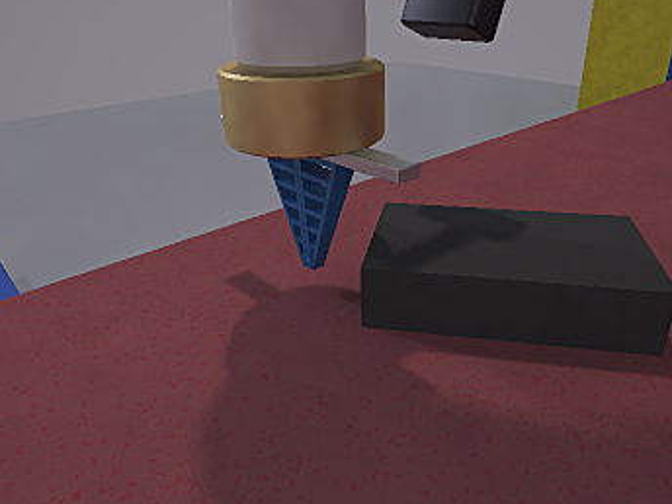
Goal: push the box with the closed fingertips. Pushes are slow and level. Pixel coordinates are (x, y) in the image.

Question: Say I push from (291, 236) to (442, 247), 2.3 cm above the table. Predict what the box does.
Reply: It slides along with almost no turn.
